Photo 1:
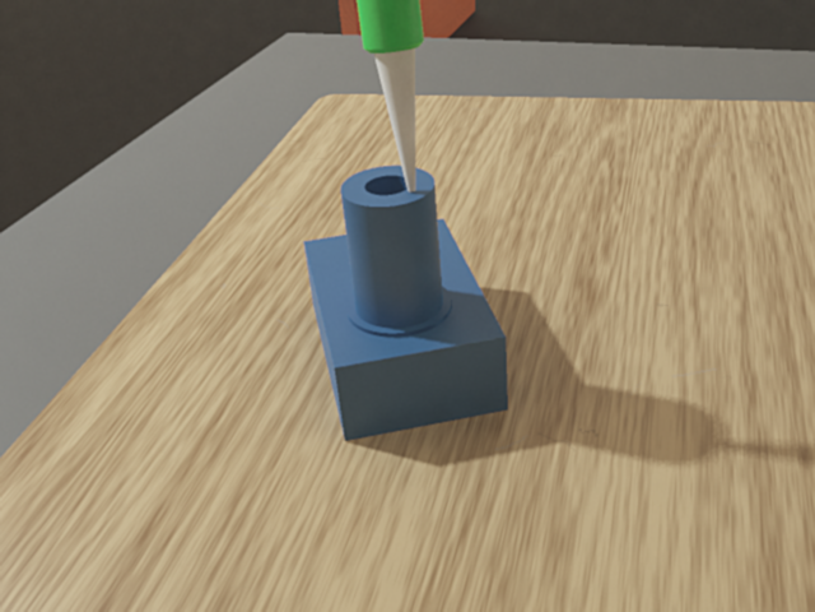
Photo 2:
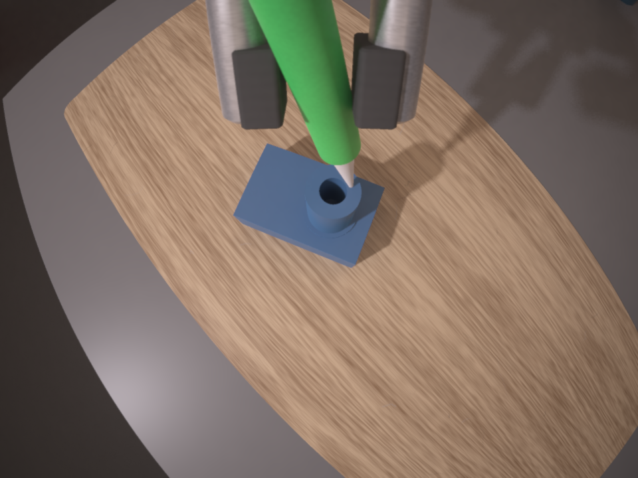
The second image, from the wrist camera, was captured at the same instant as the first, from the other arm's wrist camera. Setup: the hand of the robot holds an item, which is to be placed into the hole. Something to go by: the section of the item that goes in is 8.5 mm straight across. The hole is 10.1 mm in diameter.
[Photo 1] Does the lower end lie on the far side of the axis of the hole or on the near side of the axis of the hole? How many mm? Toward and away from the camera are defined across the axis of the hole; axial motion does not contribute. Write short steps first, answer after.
Photo 1: lower end at (412, 190), hole at (387, 185)
Photo 2: lower end at (350, 185), hole at (333, 191)
Let g be the gap along the axis, d the offset away from photo 1's camera, and s the offset to the right in photo 1
s ≈ 5.1 mm
In photo 1 it looks -1.6 mm out along the axis: 0.91 g + 0.42 d - 0.01 s = -1.6
In photo 2 it looks 6.1 mm across the axis (right is positive): -0.92 d + 0.39 s = 6.1
Solving: g = 0.4 mm, d = -4.5 mm
Answer: 4.5 mm to the near side
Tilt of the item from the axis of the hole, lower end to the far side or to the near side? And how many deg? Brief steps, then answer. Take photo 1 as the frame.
If it were straight, the item would be seen about 64° from end-on
It's seen about 76° from end-on
Its back end leans 76 - 64 = 12° to the far side, so its lower end points to the near side
Answer: 12° to the near side
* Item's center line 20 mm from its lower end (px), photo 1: (400, 96)
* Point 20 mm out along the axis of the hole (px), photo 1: (379, 97)
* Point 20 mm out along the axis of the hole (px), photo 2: (335, 172)
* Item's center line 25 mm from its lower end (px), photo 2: (341, 154)
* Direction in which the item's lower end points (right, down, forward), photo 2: [0.19, 0.22, 0.96]
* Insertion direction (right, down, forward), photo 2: [0.00, 0.15, 0.99]
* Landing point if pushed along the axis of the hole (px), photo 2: (350, 185)
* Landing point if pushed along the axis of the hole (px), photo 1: (412, 191)
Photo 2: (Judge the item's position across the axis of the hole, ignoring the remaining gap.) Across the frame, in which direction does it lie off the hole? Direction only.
right
